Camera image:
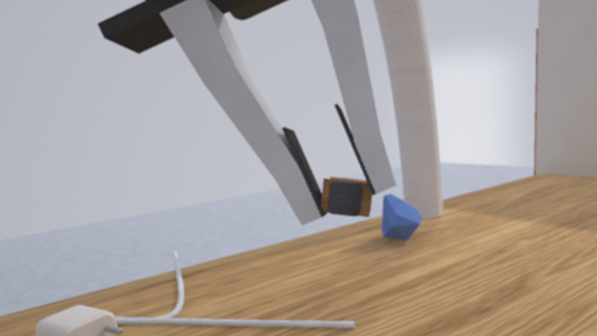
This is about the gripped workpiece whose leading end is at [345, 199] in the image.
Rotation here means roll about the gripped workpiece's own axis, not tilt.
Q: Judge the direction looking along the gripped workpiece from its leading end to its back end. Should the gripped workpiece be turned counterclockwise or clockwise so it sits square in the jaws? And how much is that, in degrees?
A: 29.2° counterclockwise
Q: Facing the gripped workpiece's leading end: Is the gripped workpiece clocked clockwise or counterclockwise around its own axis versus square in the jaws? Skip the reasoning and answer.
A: Clockwise
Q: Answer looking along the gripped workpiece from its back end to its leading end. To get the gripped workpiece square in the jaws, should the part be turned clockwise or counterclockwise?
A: Clockwise
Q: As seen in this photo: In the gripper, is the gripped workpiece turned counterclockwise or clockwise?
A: Clockwise
